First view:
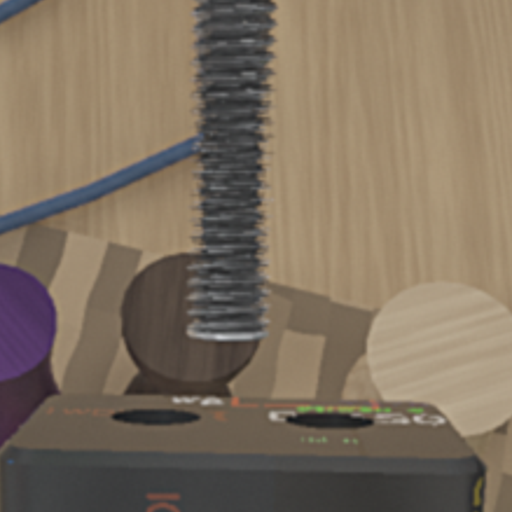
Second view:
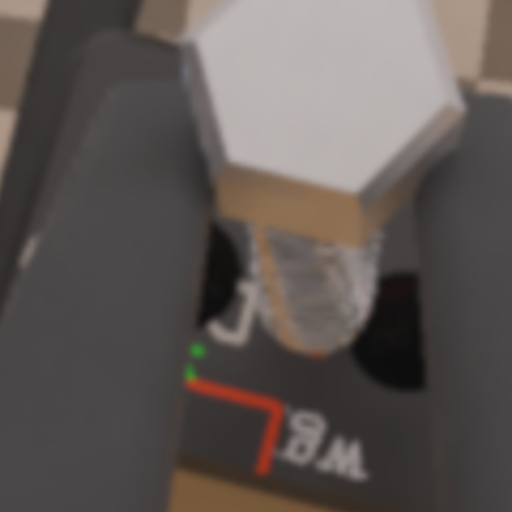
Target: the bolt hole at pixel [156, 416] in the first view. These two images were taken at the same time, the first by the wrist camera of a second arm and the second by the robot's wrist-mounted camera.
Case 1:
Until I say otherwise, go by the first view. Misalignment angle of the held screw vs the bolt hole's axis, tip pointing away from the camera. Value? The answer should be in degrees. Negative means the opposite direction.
0
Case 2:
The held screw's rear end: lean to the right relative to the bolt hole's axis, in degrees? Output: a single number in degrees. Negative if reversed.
0
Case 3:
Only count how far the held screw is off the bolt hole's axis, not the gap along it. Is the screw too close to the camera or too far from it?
Too far
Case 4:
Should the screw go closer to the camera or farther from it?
Closer
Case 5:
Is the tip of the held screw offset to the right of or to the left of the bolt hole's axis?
right
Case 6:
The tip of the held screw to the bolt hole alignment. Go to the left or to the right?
left
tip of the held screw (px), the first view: (228, 336)
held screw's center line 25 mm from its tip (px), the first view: (233, 56)
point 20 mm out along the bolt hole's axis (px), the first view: (157, 200)
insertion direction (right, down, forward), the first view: [-0.02, 0.97, 0.25]
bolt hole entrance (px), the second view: (407, 330)
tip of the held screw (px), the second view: (313, 295)
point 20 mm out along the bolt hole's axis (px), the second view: (421, 265)
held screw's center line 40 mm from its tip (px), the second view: (319, 125)
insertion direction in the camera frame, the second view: [0.00, 0.42, 0.91]
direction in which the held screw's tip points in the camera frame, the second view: [0.00, 0.42, 0.91]
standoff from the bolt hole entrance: 7.7 mm
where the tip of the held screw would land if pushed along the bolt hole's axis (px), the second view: (312, 319)
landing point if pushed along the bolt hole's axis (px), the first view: (226, 416)
